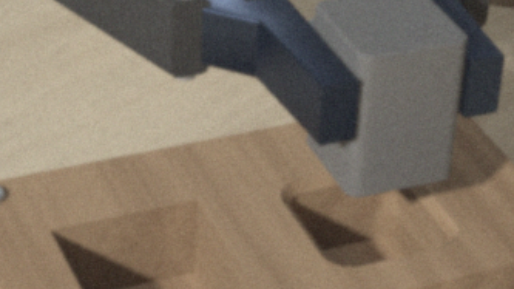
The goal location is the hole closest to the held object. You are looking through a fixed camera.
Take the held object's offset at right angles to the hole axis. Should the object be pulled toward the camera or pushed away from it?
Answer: pulled
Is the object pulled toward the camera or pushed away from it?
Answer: pushed
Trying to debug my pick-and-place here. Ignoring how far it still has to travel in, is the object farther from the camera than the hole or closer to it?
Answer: Farther
